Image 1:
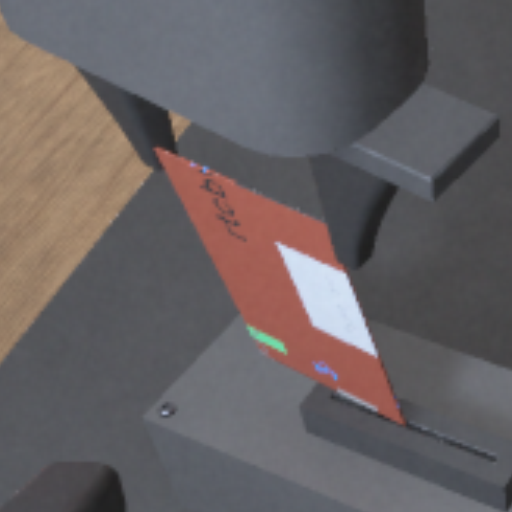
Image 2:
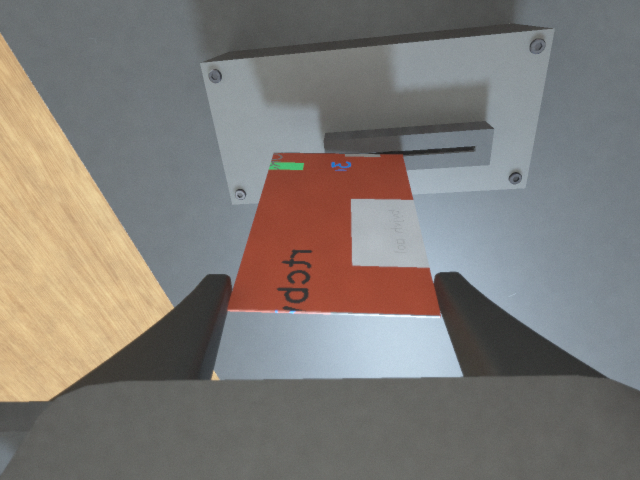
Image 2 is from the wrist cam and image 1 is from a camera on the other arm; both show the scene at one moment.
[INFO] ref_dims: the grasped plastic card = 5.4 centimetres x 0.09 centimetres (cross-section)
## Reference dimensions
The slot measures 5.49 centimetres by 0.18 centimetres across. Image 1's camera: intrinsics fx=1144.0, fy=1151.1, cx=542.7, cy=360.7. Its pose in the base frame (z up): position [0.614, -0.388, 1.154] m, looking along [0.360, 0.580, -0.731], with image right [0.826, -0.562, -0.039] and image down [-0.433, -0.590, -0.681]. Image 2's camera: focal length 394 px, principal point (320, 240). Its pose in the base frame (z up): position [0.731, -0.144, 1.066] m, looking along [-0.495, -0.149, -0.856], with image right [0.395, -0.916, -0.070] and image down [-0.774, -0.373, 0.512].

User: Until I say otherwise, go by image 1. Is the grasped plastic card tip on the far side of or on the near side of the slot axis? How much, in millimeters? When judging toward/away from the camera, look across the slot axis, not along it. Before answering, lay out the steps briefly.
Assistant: Image 1: tip at (332, 388), slot at (411, 426)
Image 2: tip at (337, 154), slot at (406, 153)
Let g be the gap along the axis, d the offset away from image 1's camera, and s the offset to the right in image 1
s ≈ -19.9 mm
In image 1 it looks 15.5 mm out along the axis: 0.65 g + 0.76 d + 0.04 s = 15.5
In image 2 it looks -10.5 mm out along the axis: 0.34 g - 0.87 d - 0.36 s = -10.5
Solving: g = 0.9 mm, d = 20.7 mm
So: Far side, 20.7 mm
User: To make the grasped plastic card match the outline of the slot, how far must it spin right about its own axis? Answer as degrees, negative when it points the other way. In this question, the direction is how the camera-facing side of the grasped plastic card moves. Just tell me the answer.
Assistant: 5
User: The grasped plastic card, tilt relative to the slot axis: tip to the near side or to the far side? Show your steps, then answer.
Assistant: If it were straight, the grasped plastic card would be seen about 43° from end-on
It's seen about 37° from end-on
Its tail end leans 43 - 37 = 6° to the near side, so its tip points to the far side
So: Far side
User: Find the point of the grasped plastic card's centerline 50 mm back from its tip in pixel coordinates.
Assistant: (283, 281)
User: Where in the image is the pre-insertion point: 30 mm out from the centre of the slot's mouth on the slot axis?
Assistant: (398, 353)
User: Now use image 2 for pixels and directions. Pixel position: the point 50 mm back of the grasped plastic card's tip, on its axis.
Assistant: (335, 226)
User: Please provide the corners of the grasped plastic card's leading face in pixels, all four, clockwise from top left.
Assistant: (277, 152), (399, 153), (398, 155), (277, 154)
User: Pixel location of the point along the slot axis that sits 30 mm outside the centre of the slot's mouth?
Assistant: (416, 180)
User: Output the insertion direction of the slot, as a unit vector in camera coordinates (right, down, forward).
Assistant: [0.07, -0.51, 0.86]
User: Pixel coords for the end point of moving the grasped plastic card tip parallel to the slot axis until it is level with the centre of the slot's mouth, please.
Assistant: (337, 153)
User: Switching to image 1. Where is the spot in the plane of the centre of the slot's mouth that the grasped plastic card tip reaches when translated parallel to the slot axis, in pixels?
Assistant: (332, 389)
